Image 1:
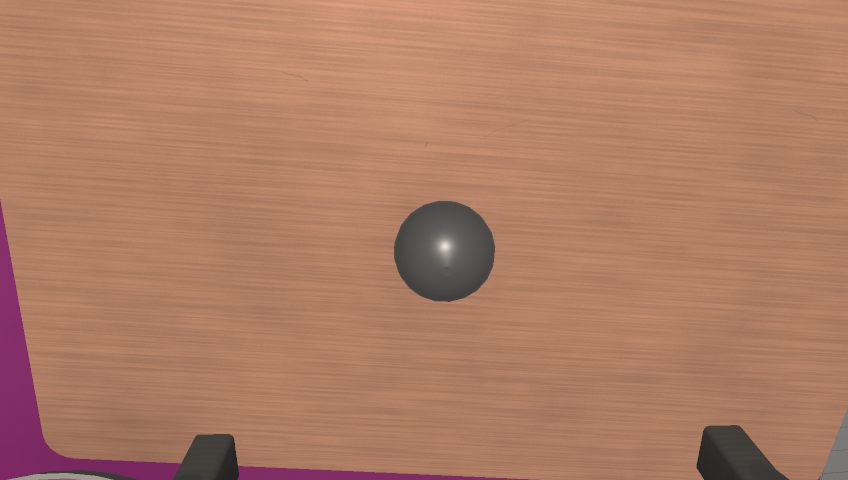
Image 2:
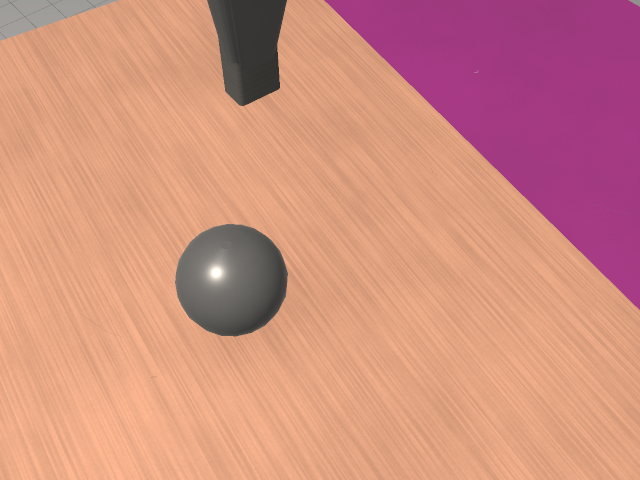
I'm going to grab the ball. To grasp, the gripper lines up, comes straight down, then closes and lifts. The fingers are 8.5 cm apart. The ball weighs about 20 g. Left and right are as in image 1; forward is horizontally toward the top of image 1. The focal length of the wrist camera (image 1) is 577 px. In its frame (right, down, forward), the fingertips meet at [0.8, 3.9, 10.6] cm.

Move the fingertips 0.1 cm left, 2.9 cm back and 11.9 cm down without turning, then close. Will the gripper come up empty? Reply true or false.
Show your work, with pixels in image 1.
Open fingertips: [328, 305] and [543, 302]
Their height above the table: 3.0 cm
Way in: clear.
The fingers overlap it by 0.4 cm from their tips.
They only catch its edge, so the first finger pushes it aside.
Answer: true

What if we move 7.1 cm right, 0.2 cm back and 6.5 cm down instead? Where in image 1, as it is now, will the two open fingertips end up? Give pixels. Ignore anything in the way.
[547, 304] and [834, 300]

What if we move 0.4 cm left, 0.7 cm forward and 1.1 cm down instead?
[230, 390] and [661, 383]
